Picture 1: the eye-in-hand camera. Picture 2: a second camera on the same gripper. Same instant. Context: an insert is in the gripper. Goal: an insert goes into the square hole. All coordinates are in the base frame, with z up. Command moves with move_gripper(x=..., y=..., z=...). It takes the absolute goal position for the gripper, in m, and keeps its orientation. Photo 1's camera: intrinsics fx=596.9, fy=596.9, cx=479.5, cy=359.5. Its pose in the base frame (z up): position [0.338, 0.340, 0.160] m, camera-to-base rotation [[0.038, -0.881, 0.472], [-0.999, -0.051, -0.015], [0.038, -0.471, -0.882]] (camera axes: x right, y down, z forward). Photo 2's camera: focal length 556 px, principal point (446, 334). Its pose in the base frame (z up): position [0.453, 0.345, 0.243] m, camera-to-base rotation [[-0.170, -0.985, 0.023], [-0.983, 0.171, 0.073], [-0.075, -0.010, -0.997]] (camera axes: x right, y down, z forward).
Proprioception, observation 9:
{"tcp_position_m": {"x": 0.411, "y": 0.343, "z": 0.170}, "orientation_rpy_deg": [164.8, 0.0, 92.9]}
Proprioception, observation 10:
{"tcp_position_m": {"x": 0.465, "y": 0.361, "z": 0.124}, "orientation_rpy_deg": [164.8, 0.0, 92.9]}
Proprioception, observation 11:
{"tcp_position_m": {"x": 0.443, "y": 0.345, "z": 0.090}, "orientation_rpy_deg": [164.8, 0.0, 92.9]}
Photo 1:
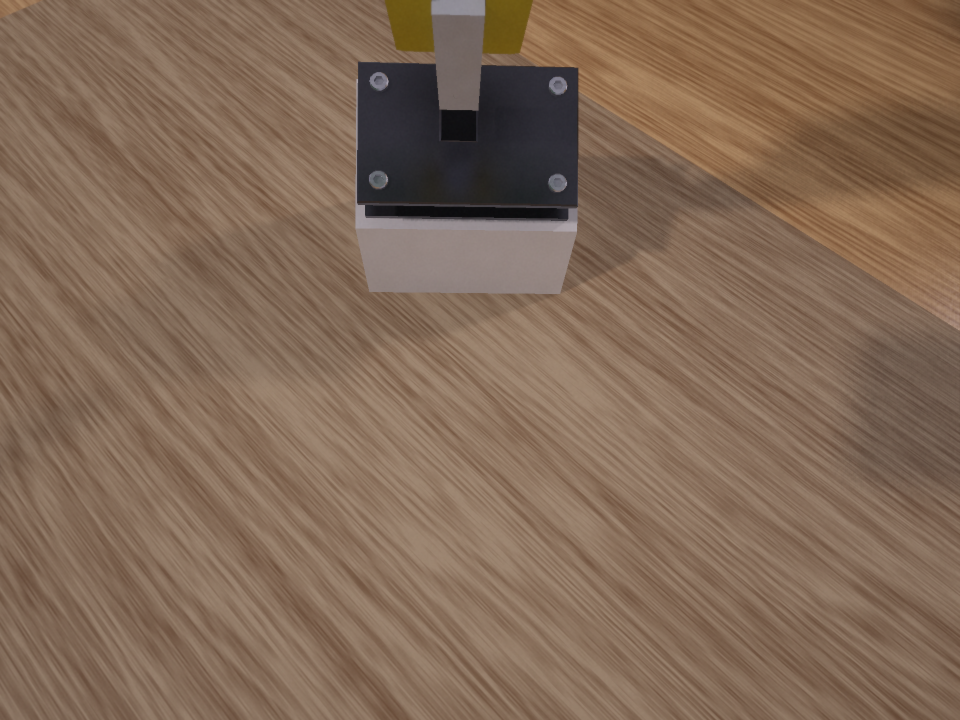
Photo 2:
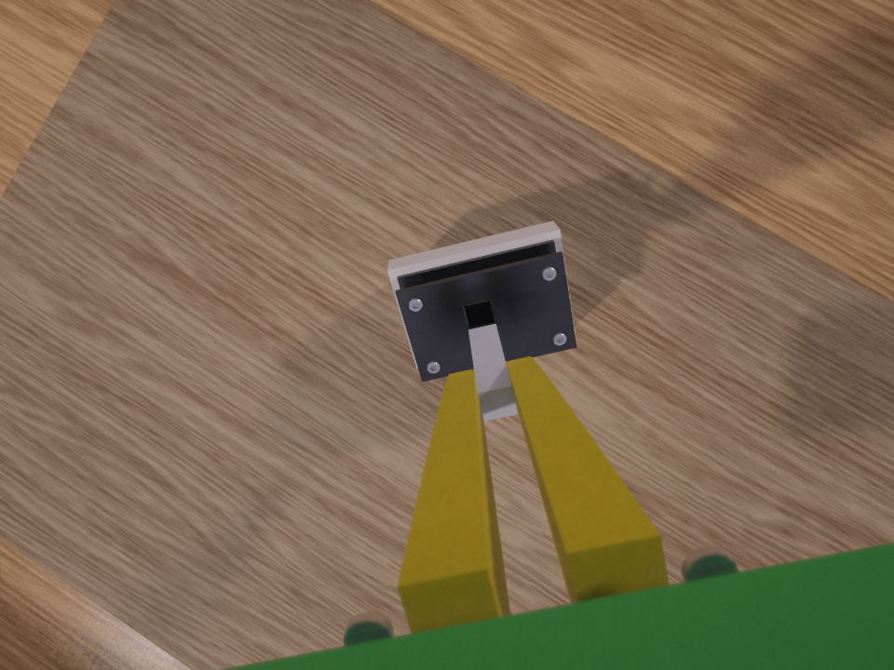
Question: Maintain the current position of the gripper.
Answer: move_gripper(x=0.443, y=0.345, z=0.090)
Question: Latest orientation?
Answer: [164.8, 0.0, 92.9]
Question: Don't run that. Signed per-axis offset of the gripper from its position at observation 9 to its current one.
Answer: {"x": 0.032, "y": 0.002, "z": -0.080}
